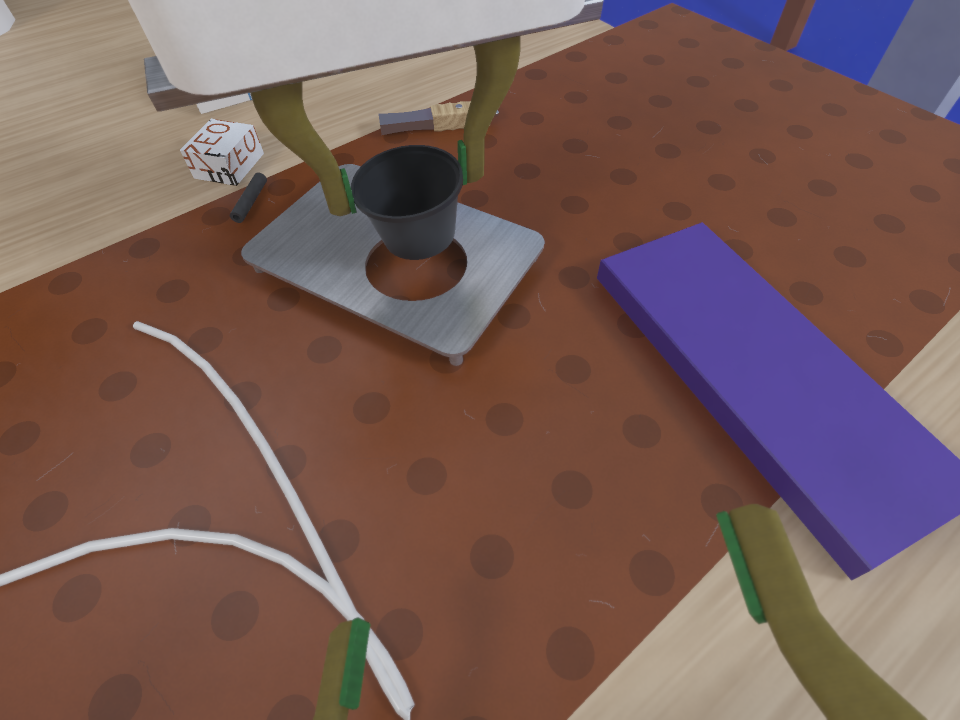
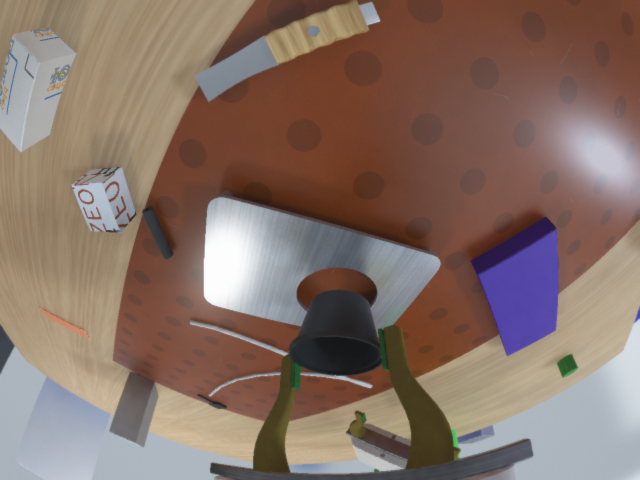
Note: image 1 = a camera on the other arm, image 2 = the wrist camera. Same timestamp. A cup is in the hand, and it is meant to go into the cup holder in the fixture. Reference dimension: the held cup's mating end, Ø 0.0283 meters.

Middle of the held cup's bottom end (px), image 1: (419, 233)
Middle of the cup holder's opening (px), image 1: (416, 262)
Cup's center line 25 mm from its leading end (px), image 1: (407, 182)
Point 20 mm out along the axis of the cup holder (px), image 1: (410, 224)
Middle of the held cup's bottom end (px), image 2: (340, 308)
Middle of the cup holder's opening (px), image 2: (336, 296)
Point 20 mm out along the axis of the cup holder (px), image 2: (337, 329)
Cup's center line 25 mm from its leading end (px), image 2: (336, 356)
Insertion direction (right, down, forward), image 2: [0.03, -0.62, 0.78]
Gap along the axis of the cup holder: 11 mm
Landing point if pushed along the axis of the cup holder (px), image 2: (339, 290)
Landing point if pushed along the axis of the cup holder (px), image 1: (422, 254)
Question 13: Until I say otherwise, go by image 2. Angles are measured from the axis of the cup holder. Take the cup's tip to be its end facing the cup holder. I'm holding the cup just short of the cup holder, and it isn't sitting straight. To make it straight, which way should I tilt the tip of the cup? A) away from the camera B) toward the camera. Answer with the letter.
A
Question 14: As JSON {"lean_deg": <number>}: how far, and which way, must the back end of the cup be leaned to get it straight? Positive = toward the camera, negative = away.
{"lean_deg": 2}
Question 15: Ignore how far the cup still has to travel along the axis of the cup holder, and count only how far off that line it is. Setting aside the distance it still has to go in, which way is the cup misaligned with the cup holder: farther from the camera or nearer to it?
Nearer
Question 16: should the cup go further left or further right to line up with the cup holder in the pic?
further left
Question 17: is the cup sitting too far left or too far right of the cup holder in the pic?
too far right
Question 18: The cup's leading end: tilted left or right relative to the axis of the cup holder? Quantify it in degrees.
Right, 4°
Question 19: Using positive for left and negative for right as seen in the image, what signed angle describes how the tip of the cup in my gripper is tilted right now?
-4°
